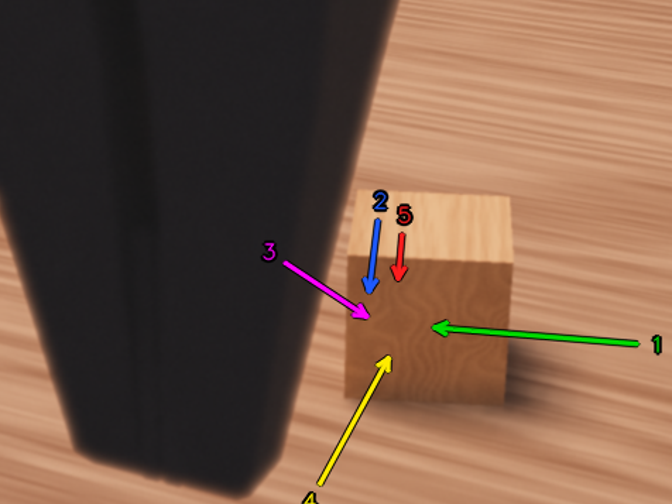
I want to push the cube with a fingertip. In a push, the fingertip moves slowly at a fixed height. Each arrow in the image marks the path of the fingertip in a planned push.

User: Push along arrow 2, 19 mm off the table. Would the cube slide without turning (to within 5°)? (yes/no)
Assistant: no
